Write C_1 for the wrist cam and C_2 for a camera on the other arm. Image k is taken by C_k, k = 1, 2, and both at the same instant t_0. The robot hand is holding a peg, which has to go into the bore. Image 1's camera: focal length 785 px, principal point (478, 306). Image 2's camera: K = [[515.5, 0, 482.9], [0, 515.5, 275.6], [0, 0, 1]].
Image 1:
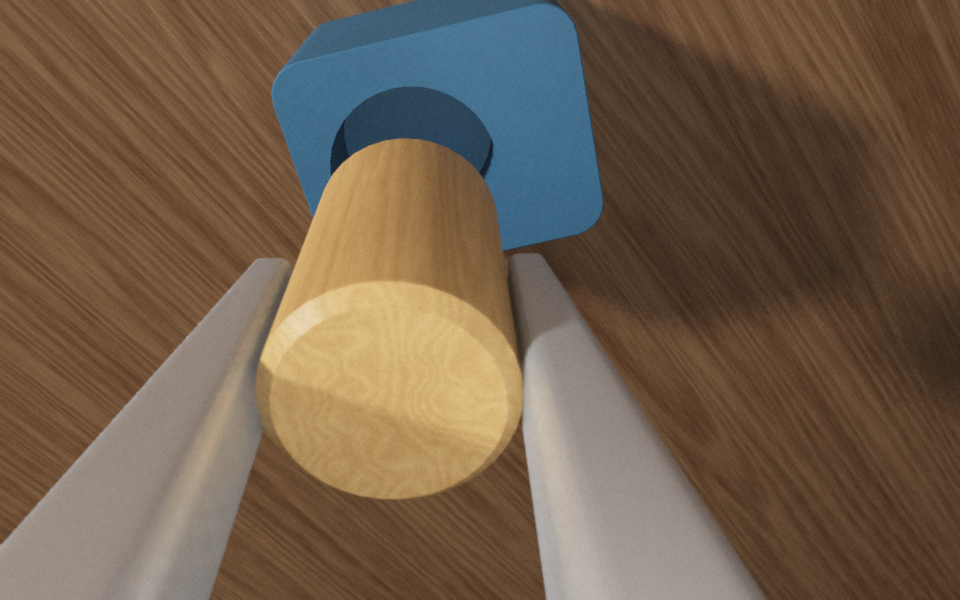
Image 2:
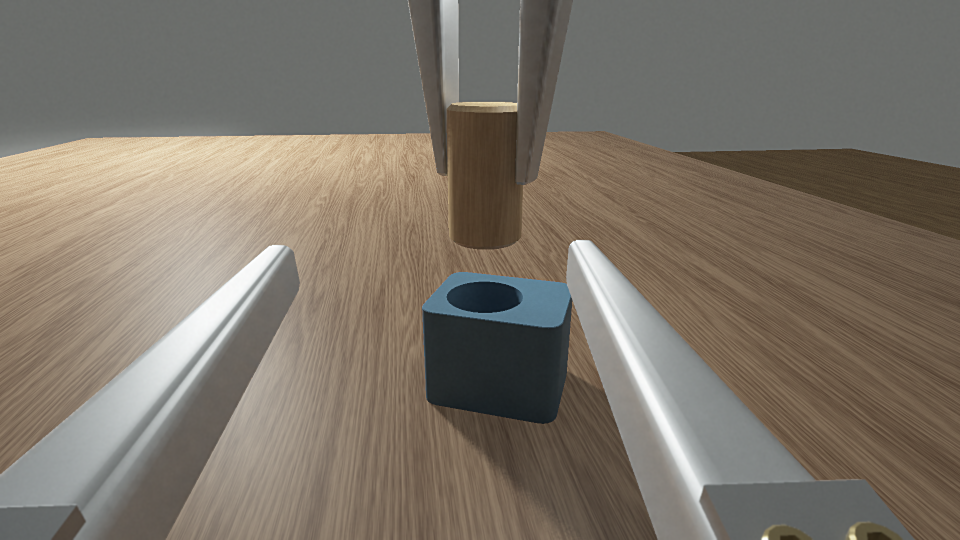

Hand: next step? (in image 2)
It's lined up and straight, so push it straight in.
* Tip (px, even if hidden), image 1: (409, 221)
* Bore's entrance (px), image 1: (414, 170)
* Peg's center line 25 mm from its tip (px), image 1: (402, 286)
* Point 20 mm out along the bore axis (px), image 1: (410, 206)
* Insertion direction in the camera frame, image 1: [-0.04, -0.48, 0.87]
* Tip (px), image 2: (485, 239)
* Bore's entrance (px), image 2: (484, 296)
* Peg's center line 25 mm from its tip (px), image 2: (485, 181)
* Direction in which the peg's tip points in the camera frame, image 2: [0.00, 0.93, 0.37]
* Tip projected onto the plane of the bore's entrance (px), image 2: (484, 296)
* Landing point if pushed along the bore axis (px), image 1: (414, 170)
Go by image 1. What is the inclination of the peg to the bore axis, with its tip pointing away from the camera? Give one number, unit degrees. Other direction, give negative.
0
